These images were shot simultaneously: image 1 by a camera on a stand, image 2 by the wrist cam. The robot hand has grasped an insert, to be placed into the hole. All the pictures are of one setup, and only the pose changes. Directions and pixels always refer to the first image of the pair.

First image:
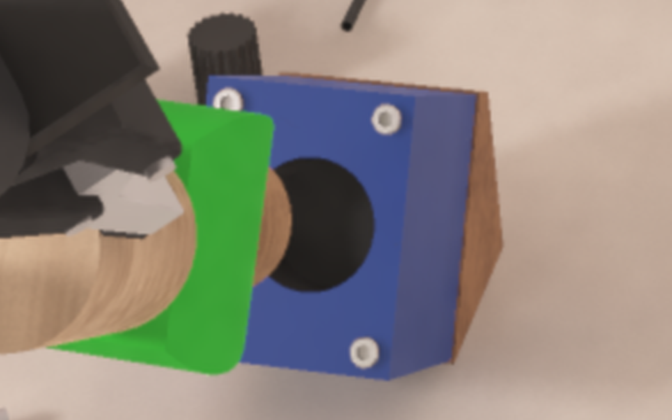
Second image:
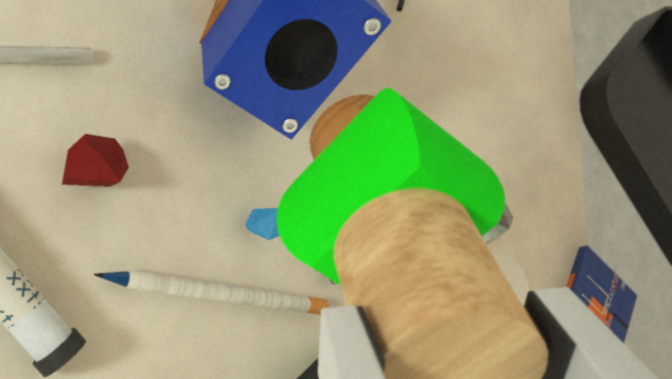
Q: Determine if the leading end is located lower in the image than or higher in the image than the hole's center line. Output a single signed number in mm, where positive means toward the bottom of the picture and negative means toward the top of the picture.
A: -3.3
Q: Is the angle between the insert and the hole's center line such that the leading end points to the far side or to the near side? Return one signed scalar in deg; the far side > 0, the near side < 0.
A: 0
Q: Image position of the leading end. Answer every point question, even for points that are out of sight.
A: [222, 219]
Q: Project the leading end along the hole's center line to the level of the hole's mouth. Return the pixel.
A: [336, 205]

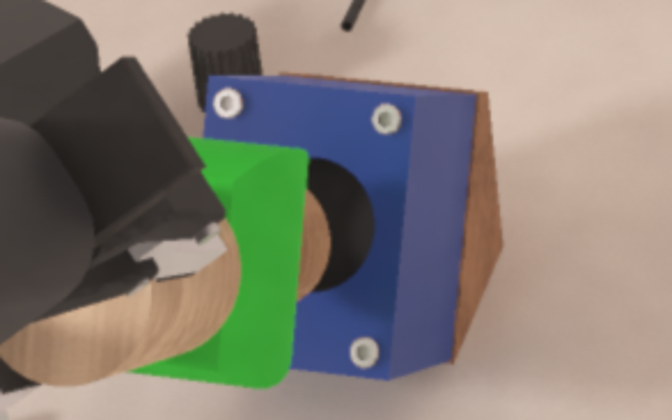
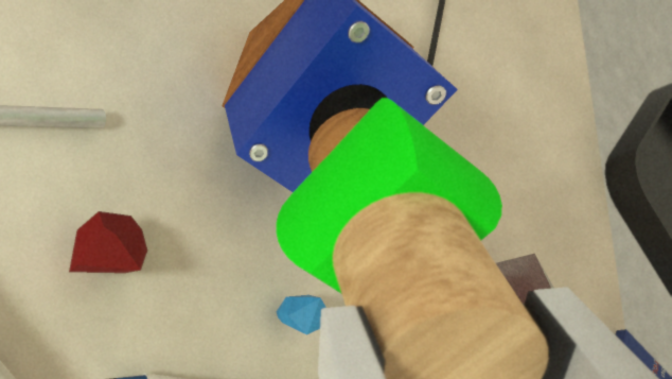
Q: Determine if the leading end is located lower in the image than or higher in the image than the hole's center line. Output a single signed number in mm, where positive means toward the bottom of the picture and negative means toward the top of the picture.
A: 2.0
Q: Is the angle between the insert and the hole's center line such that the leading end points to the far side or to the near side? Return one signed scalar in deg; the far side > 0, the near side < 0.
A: -2
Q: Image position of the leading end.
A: [267, 240]
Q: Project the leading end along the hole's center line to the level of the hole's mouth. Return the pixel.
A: [295, 236]

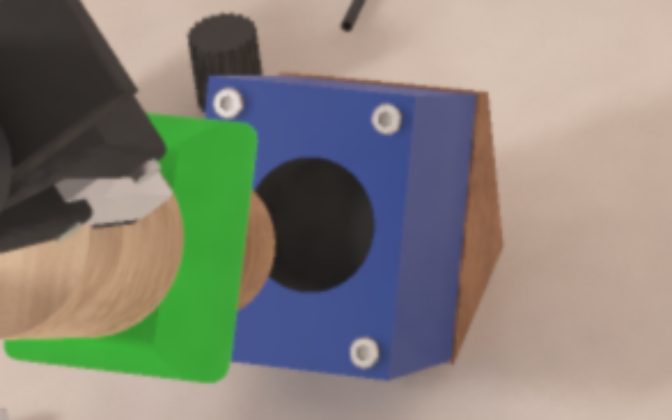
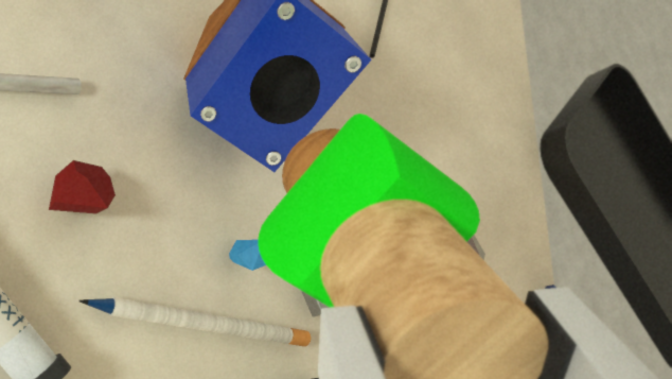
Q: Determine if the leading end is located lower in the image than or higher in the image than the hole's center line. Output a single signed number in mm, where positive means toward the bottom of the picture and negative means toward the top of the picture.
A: 1.2
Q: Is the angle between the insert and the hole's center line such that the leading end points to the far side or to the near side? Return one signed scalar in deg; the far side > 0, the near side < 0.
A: 1
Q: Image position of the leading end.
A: [206, 246]
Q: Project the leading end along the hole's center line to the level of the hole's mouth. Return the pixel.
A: [320, 228]
